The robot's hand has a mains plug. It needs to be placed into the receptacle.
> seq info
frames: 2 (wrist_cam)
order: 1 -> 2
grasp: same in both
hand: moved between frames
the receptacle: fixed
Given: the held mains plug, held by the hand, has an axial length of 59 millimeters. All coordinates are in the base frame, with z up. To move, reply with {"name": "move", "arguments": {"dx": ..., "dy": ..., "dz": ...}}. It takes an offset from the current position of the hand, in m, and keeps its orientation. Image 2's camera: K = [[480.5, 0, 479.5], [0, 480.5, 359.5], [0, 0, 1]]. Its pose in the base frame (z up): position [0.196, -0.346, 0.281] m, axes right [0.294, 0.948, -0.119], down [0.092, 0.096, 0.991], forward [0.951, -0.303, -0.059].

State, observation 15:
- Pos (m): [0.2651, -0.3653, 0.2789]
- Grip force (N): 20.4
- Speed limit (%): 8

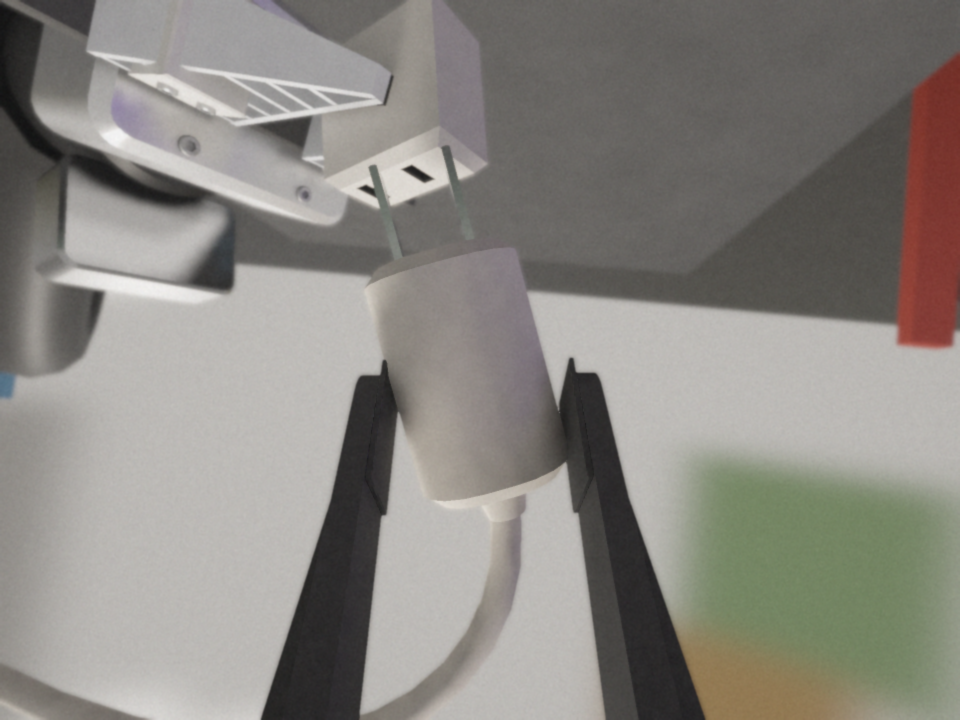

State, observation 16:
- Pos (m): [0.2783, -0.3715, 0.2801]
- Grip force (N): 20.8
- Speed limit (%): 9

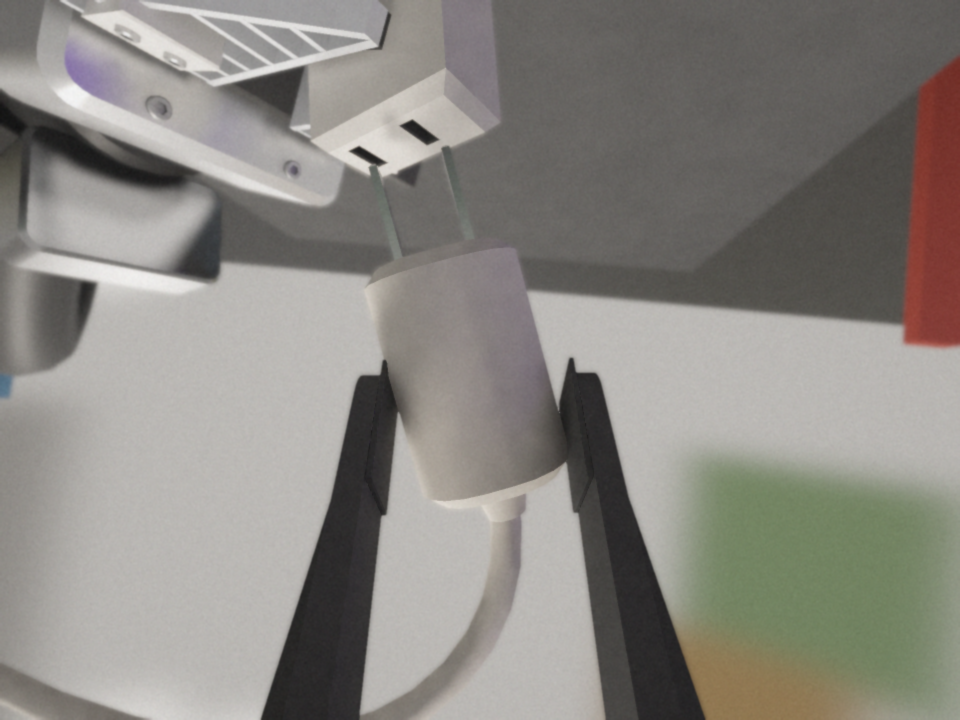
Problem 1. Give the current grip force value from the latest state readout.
20.8 N
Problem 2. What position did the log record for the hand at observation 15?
[0.2651, -0.3653, 0.2789]
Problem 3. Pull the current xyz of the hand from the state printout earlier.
[0.2783, -0.3715, 0.2801]
